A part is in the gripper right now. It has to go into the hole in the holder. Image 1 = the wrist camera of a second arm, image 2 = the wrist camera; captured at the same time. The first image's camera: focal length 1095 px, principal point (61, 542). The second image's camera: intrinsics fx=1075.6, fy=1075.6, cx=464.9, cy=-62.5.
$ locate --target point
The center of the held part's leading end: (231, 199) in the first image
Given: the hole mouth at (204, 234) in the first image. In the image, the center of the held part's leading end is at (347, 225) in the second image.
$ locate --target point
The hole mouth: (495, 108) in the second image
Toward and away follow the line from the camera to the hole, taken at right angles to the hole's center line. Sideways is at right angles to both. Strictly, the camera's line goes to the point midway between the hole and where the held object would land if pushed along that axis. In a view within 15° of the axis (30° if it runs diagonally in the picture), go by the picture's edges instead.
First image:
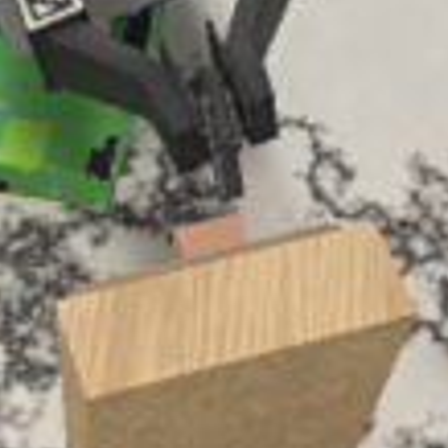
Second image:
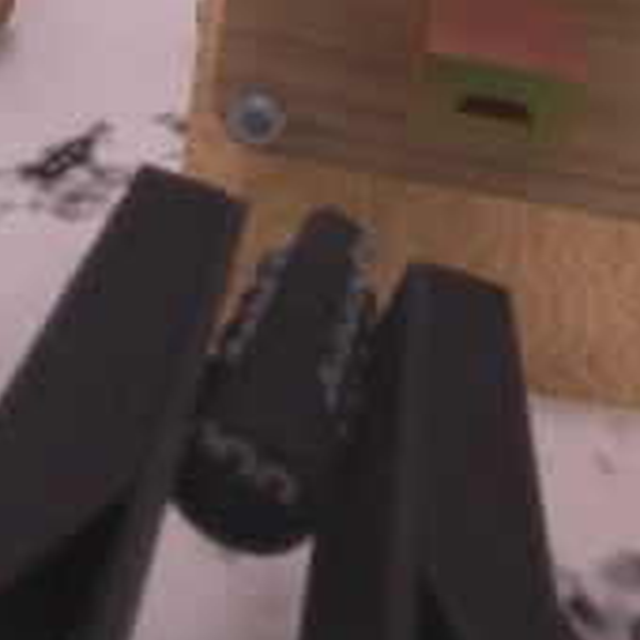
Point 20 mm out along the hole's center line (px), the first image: (178, 171)
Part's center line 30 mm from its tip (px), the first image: (211, 89)
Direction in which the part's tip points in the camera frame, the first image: [0.15, 0.98, -0.16]
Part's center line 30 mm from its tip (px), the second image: (257, 445)
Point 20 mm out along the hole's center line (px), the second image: (502, 252)
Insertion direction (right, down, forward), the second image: [0.00, -0.42, 0.91]
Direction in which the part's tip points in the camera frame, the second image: [0.06, -0.16, 0.98]
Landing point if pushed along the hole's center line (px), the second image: (360, 138)
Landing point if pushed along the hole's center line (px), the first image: (248, 239)

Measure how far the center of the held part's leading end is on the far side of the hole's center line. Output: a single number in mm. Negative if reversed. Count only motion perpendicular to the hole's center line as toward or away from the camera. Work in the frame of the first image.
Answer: 9.7

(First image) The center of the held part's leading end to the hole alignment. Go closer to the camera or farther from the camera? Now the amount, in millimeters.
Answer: Closer, 9.7 mm

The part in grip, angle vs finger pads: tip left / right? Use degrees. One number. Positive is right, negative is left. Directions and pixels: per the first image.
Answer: -10

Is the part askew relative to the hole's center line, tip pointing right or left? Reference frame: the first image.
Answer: Left

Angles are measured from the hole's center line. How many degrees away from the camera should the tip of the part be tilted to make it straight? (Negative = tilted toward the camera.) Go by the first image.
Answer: -11°

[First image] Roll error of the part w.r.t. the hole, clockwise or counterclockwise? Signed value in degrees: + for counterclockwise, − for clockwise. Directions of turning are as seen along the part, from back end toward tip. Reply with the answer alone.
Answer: -22
